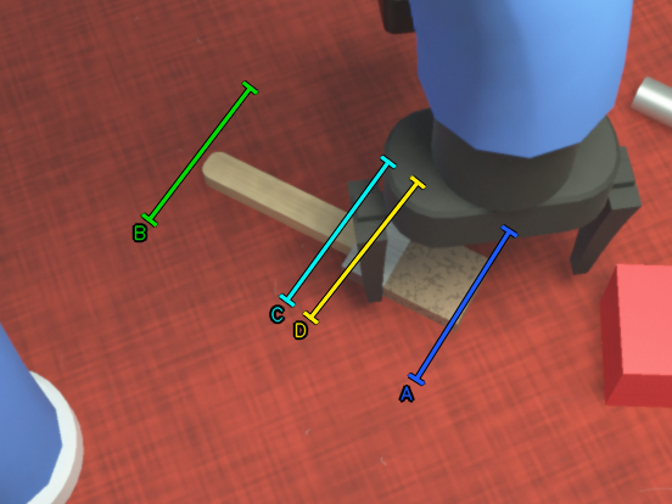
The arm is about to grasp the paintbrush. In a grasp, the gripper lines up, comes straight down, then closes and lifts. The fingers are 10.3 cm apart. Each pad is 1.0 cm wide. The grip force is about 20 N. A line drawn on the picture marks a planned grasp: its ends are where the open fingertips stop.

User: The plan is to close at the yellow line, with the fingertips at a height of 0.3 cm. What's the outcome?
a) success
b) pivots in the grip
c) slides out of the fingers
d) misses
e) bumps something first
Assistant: a
